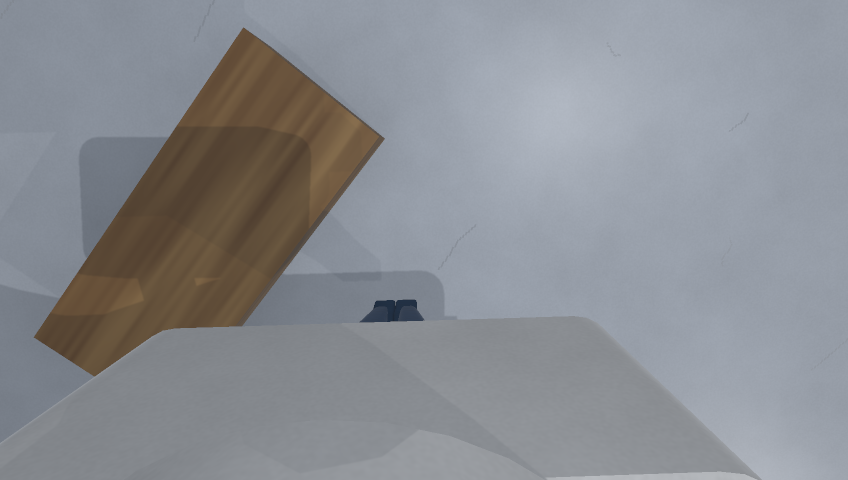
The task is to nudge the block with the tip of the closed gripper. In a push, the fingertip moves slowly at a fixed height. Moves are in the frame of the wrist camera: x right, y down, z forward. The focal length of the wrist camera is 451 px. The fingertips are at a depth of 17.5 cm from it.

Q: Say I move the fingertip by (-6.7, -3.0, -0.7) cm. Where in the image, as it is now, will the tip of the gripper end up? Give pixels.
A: (214, 233)

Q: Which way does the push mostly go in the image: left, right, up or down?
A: left

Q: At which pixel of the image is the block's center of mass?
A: (217, 233)

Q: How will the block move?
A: It slides along with almost no turn.

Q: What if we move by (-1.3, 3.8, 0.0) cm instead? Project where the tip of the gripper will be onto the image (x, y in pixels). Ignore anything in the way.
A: (363, 409)

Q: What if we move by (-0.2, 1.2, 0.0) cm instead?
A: (390, 342)
